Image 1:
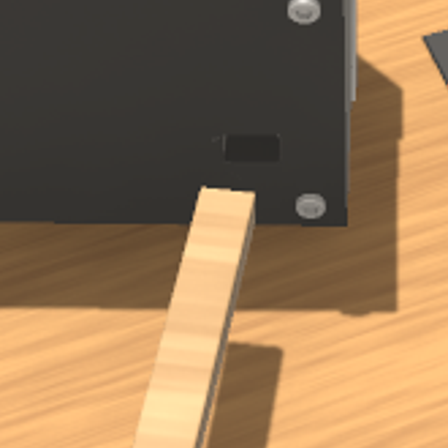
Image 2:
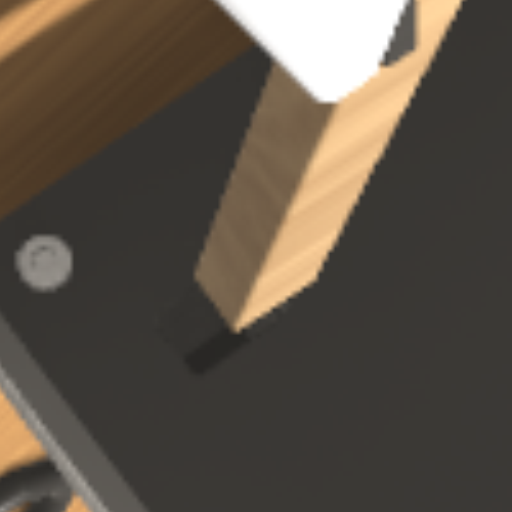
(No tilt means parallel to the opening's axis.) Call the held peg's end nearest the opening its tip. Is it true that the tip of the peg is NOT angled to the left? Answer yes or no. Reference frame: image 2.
no
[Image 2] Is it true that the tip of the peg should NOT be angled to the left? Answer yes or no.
yes
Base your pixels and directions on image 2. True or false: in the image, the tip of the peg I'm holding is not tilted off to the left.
False
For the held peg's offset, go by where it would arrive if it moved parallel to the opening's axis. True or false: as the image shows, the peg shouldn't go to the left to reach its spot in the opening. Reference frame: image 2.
False
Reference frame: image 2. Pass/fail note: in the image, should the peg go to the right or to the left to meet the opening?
To the left
